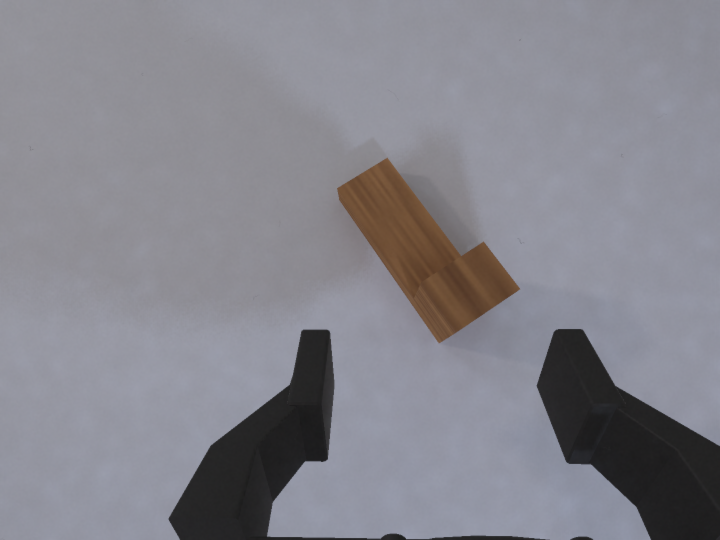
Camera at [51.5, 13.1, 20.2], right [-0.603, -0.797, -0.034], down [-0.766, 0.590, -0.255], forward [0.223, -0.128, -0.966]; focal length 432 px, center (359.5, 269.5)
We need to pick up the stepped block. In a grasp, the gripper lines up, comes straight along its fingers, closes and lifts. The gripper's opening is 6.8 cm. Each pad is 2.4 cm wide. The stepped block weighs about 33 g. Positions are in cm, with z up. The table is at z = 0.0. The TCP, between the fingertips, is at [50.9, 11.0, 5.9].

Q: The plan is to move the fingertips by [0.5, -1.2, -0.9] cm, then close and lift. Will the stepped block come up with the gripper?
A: No

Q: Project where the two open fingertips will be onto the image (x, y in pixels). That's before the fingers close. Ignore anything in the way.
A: [354, 327] and [550, 327]

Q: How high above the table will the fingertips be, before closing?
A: 5.0 cm

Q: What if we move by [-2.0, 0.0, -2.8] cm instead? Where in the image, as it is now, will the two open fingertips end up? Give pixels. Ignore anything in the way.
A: [370, 405] and [553, 406]

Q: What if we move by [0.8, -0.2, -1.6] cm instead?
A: [327, 339] and [515, 339]
